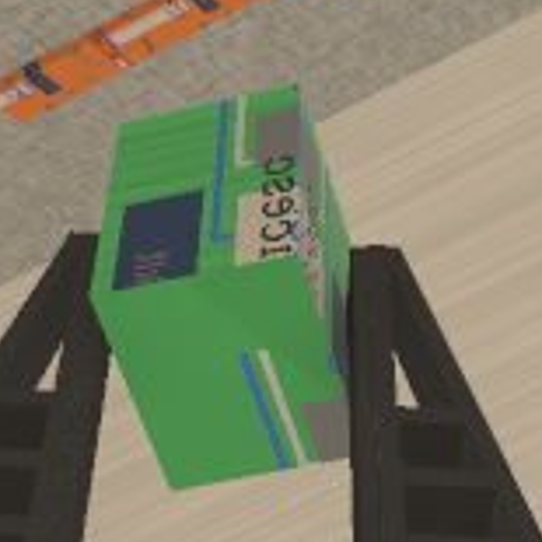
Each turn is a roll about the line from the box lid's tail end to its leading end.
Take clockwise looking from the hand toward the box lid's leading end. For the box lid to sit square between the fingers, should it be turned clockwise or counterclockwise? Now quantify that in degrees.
18 degrees clockwise
